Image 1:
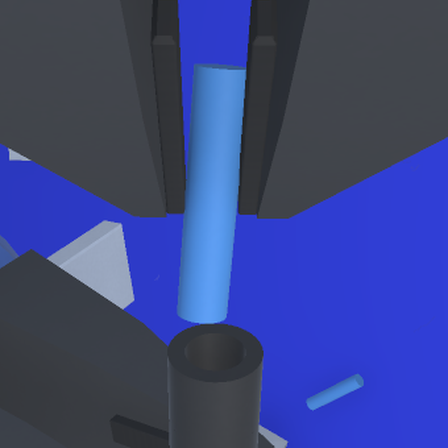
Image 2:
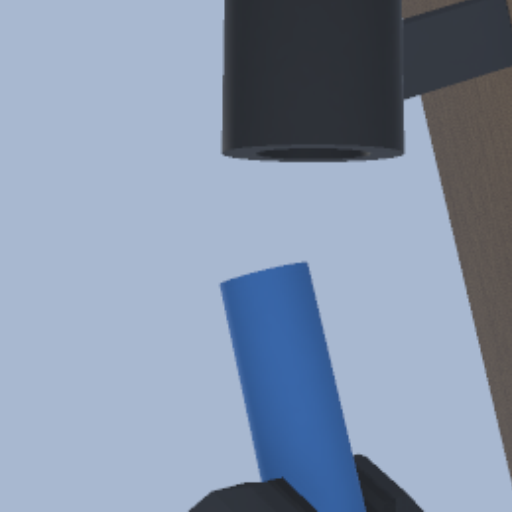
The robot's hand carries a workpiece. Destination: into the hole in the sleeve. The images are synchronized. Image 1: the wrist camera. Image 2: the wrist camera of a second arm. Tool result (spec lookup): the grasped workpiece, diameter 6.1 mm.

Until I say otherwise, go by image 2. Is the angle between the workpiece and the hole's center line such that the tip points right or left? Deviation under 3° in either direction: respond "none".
Left
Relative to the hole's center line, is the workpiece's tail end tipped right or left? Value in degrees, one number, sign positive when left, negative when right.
-14
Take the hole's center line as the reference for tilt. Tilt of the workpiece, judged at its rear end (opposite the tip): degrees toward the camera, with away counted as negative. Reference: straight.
4°
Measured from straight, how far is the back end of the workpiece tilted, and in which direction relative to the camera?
4°, toward the camera
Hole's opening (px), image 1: (215, 351)
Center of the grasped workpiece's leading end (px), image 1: (201, 313)
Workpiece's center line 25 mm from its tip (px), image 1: (218, 104)
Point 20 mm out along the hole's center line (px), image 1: (217, 215)
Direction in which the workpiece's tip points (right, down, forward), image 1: [-0.07, 0.93, 0.37]
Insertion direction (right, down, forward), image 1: [0.00, 0.81, 0.58]
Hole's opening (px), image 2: (313, 154)
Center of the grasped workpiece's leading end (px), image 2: (263, 273)
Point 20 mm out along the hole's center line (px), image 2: (313, 465)
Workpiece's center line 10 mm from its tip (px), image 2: (298, 428)
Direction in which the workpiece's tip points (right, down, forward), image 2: [-0.24, -0.93, 0.29]
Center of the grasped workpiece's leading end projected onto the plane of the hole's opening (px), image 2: (264, 154)
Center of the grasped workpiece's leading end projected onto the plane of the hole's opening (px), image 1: (201, 364)
